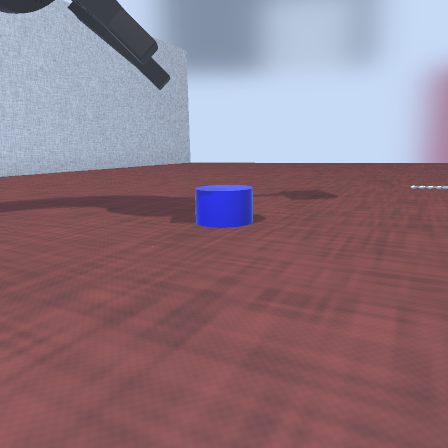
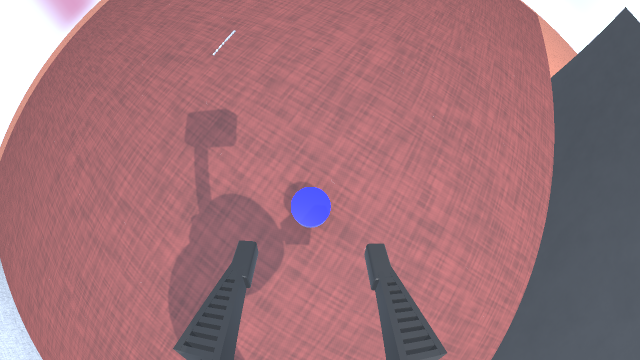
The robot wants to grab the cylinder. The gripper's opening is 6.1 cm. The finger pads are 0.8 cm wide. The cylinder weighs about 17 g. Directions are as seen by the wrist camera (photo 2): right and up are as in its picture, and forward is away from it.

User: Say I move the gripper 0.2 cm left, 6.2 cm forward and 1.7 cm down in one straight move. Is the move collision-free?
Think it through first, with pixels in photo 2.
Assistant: Path of the gripper's tip: (311, 249) to (311, 247)
Height above the table: 8.5 cm to 2.0 cm
Nothing is in the way.
Answer: Yes.

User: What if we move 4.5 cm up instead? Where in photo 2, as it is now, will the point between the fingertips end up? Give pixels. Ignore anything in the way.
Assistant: (311, 167)

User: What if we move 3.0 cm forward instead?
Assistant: (313, 237)

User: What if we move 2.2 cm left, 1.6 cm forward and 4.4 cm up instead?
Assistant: (276, 171)

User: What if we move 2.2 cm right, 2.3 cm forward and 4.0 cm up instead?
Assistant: (347, 178)

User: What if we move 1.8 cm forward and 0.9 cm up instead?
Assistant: (312, 227)

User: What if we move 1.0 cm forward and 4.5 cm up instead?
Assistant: (311, 169)

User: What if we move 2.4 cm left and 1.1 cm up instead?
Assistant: (269, 230)
